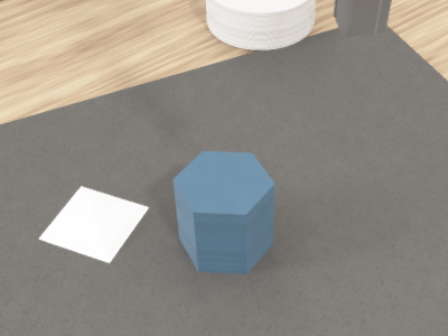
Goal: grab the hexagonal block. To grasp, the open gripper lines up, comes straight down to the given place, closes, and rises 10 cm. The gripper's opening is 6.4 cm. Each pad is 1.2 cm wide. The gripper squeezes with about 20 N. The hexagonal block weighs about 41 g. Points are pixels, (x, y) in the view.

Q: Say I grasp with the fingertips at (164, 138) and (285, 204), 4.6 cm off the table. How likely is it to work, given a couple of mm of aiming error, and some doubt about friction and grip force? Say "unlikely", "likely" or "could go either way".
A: unlikely
